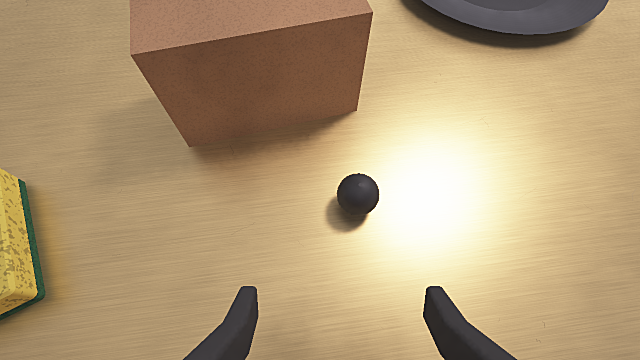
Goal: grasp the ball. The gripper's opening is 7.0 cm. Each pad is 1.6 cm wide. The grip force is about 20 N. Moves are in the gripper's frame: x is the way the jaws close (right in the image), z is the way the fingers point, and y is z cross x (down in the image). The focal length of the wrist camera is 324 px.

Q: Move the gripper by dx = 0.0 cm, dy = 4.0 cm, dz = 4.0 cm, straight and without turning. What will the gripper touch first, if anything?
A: Nothing

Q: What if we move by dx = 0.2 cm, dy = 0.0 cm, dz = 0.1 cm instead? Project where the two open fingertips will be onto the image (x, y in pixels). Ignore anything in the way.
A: (262, 301) and (428, 301)

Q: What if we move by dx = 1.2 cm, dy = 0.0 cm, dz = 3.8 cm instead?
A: (293, 255) and (424, 255)

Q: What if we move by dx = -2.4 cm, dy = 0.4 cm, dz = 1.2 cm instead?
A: (210, 293) and (363, 293)

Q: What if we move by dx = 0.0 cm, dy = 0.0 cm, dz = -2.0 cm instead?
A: (247, 340) and (442, 340)

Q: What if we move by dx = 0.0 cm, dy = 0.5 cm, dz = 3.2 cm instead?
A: (269, 269) and (404, 269)
